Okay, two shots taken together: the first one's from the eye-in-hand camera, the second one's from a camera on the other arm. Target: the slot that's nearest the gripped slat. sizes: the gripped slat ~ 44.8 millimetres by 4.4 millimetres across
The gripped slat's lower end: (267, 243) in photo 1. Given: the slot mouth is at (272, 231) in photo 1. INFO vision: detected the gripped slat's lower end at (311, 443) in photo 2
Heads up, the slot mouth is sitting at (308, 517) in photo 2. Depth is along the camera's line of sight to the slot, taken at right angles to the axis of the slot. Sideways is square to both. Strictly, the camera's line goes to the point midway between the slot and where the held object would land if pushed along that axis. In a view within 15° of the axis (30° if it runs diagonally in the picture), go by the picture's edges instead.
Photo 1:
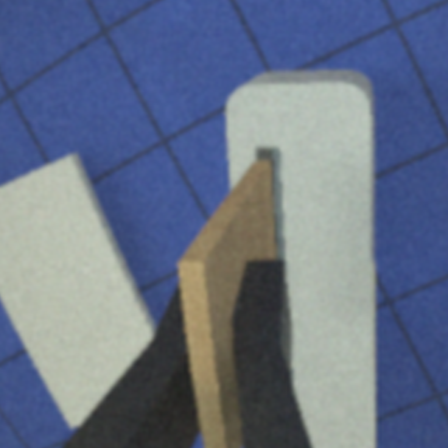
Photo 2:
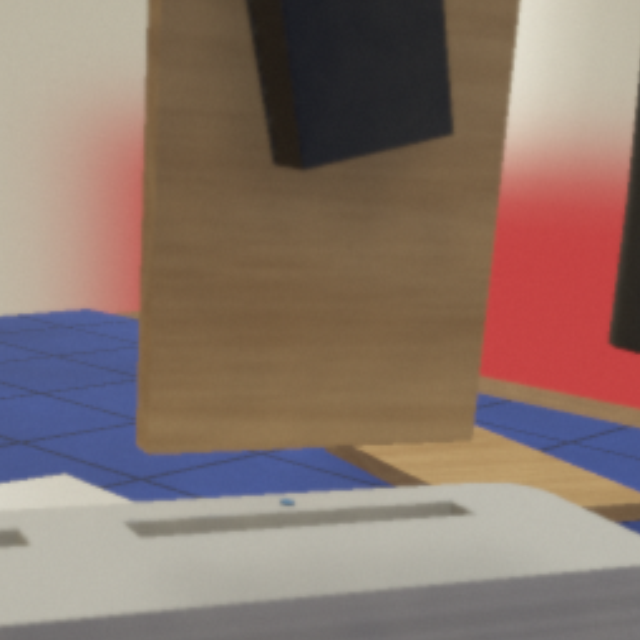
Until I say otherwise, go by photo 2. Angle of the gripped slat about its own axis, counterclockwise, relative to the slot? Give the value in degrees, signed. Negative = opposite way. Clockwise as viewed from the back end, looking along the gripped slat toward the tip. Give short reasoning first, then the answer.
Across its tip, its midline runs from (141, 450) to (463, 437)
Matched to the slot, that would run from (141, 450) to (463, 437)
So it's rolled about 0°
Answer: 0

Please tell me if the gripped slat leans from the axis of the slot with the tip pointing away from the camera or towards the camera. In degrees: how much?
0°

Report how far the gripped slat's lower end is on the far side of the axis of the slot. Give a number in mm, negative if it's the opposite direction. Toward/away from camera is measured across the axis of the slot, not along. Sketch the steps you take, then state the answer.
Photo 2: tip at (311, 443), slot at (308, 517)
Photo 1: tip at (267, 243), slot at (272, 231)
Let g be the gap along the axis, d the offset away from photo 2's camera, and s the offset to the right in photo 2
s ≈ -0.2 mm
In photo 2 it looks 9.2 mm out along the axis: 0.96 g + 0.28 d = 9.2
In photo 1 it looks 0.1 mm across the axis (right is positive): -1.0 d - 0.01 s = 0.1
Solving: g = 9.6 mm, d = -0.1 mm
Answer: -0.1

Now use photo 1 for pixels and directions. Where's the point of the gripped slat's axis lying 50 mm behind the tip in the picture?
(228, 328)

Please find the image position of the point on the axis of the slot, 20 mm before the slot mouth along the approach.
(260, 257)

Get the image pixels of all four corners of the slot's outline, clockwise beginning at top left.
(255, 147), (280, 147), (289, 309), (266, 309)

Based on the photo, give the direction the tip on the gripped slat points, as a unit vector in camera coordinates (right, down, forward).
[0.00, -0.42, 0.91]

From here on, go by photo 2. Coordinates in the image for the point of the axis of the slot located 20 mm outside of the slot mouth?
(319, 361)

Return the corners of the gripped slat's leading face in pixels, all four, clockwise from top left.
(135, 446), (455, 433), (472, 441), (147, 455)

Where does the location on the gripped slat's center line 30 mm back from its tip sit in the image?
(329, 195)

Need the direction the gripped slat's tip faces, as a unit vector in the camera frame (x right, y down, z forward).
[-0.08, 0.94, 0.34]

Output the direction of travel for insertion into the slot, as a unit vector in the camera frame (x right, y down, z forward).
[-0.08, 0.94, 0.34]

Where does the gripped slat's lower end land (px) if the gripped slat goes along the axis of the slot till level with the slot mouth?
(306, 517)

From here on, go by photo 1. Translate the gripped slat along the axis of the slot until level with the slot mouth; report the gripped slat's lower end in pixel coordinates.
(272, 231)

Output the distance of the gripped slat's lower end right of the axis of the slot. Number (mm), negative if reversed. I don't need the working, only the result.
+0.1
